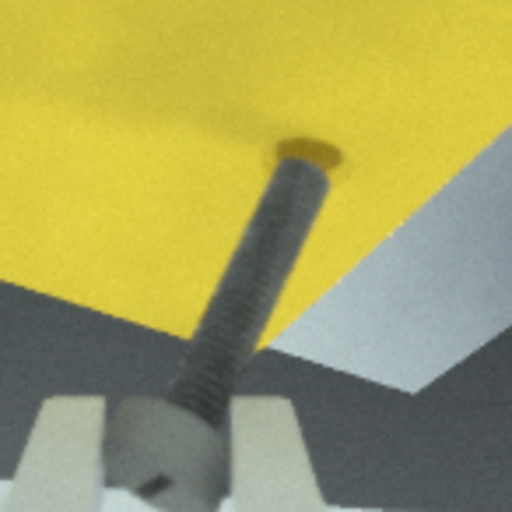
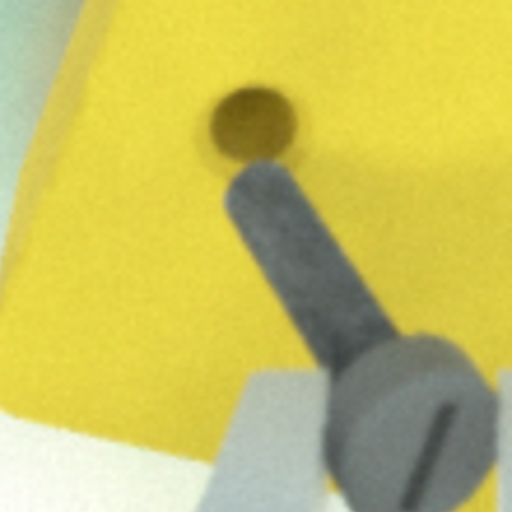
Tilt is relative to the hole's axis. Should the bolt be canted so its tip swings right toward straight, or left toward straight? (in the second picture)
Right
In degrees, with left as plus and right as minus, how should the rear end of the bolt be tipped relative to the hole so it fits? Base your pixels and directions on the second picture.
+17°
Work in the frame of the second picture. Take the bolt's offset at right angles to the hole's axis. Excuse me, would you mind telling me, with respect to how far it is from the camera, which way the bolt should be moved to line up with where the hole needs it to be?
Nearer the camera
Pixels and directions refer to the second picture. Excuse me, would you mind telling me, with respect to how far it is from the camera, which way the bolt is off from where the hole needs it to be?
Too far from the camera
